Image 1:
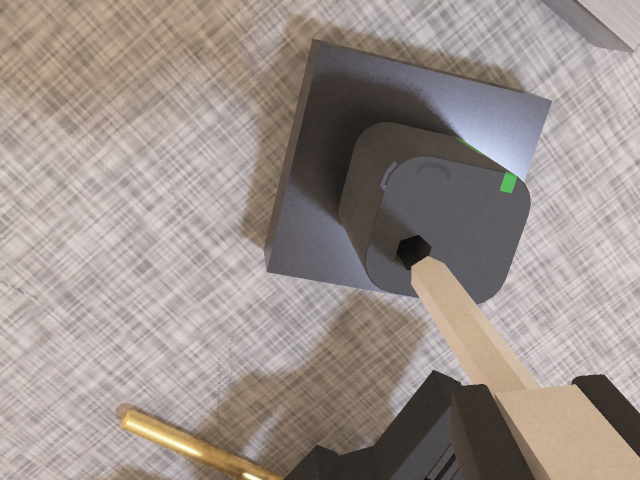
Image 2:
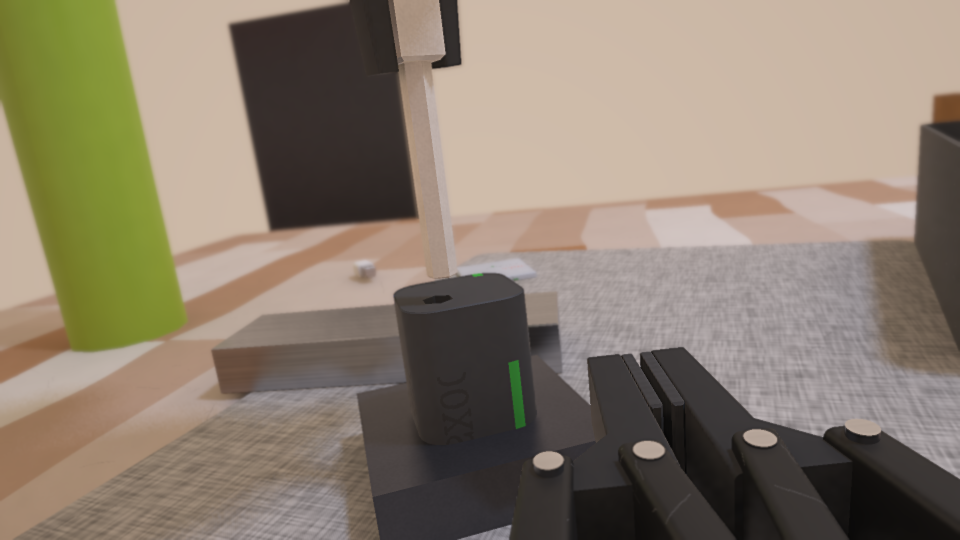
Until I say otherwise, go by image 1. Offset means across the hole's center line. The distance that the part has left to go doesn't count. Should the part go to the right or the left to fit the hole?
It should go to the left.
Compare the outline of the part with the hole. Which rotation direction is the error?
Counterclockwise
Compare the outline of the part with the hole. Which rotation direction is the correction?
Clockwise
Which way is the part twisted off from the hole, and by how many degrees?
Counterclockwise, 16°
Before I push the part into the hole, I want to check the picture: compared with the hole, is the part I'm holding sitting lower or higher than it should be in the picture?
lower
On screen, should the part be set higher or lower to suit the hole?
higher
